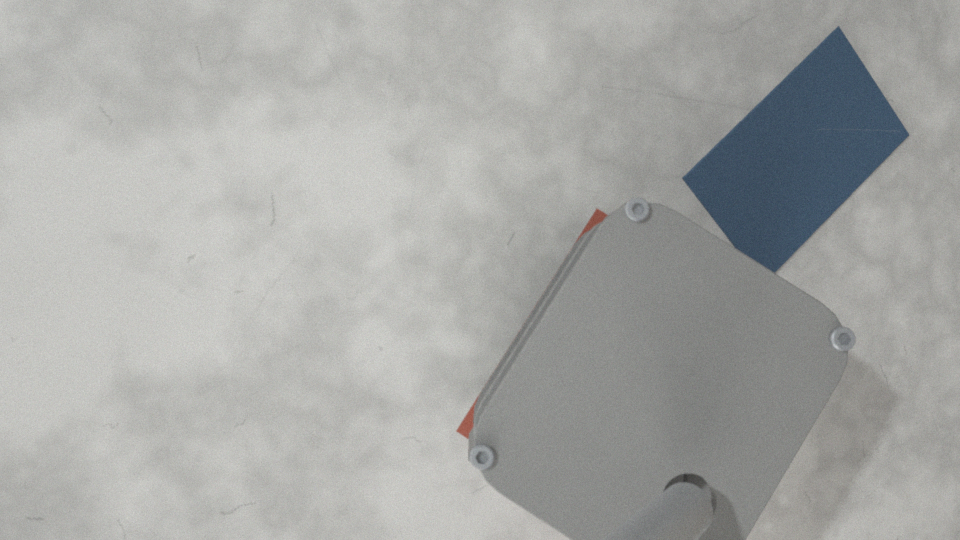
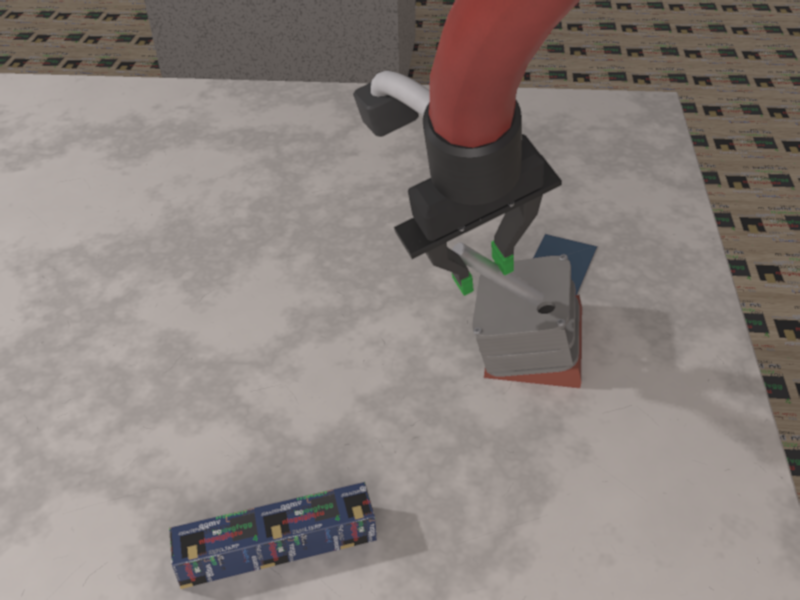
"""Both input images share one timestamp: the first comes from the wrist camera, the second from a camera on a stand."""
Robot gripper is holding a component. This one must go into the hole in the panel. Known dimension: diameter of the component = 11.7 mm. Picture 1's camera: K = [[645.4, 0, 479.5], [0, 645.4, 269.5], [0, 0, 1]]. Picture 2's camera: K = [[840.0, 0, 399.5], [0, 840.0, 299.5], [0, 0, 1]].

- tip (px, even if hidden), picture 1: [687, 507]
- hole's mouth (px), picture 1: [689, 501]
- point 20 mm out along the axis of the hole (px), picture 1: [719, 528]
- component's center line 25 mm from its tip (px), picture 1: [655, 538]
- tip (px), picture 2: [538, 298]
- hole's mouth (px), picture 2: [546, 307]
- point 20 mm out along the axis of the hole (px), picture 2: [540, 287]
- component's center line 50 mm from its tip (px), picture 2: [492, 271]
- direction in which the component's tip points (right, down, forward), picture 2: [0.72, 0.38, 0.58]
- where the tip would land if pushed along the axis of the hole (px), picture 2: [540, 308]
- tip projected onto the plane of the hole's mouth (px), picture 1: [674, 495]
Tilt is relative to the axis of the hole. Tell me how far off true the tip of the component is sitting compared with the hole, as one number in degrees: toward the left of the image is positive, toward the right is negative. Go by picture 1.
-33°
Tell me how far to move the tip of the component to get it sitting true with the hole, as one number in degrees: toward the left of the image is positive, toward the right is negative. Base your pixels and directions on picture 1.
33°
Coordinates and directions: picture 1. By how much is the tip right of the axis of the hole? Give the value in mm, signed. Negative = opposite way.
-4
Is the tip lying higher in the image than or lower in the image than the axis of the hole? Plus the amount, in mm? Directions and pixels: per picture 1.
higher, 2 mm
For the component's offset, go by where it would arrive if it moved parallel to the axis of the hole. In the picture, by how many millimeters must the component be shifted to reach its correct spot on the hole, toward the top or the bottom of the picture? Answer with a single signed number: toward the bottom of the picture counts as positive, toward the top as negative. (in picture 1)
+2 mm
